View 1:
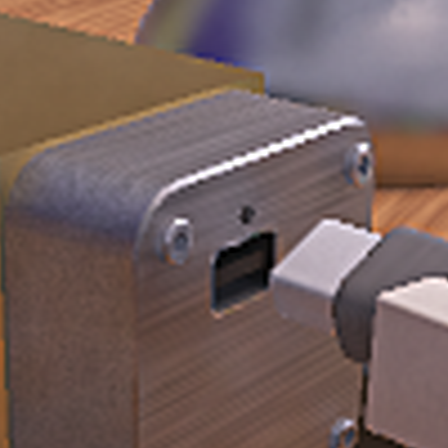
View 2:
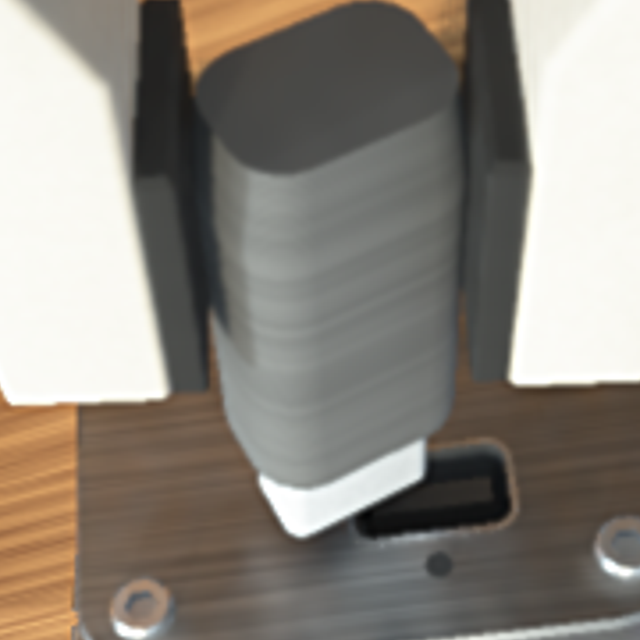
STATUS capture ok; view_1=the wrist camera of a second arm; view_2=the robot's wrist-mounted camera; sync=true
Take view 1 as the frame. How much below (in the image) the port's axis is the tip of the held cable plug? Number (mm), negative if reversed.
-2.1
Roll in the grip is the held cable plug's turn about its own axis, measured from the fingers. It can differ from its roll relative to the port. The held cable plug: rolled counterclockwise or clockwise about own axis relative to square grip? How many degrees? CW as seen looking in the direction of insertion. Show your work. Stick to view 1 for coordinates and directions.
Across its tip, its midline runs from (272, 298) to (333, 236)
Square in the fingers, that would run from (270, 277) to (335, 257)
So it's rolled about 27° counterclockwise
Answer: 27° counterclockwise
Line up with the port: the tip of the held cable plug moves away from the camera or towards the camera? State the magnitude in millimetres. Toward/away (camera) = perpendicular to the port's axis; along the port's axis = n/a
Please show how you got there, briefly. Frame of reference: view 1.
View 1: tip at (303, 267), port at (244, 270)
View 2: tip at (342, 475), port at (430, 491)
Let g be the gap along the axis, d the offset away from view 1's camera, and s the offset downward in view 1
s ≈ -2.1 mm
In view 1 it looks 6.1 mm out along the axis: 0.85 g + 0.52 d = 6.1
In view 2 it looks -6.1 mm across the axis (right is positive): -0.89 d + 0.45 s = -6.1
Solving: g = 3.6 mm, d = 5.8 mm
Answer: 5.8 mm towards
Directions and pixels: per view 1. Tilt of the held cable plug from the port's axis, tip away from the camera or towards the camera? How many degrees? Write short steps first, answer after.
If it were straight, the held cable plug would be seen about 60° from end-on
It's seen about 55° from end-on
Its rear end leans 60 - 55 = 5° towards the camera, so its tip points away from the camera
Answer: 5° away
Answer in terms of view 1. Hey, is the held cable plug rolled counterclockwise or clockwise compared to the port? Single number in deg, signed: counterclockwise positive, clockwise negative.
24
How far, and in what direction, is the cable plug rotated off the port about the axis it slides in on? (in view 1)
24 degrees counterclockwise
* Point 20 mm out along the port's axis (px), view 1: (404, 315)
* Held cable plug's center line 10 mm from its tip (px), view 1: (375, 292)
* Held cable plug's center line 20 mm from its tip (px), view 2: (336, 322)
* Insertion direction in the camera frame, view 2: [0.16, 0.55, 0.82]
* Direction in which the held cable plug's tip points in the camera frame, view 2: [0.04, 0.57, 0.82]
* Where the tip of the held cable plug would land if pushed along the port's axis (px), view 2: (349, 497)
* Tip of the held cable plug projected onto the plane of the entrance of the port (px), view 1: (275, 259)
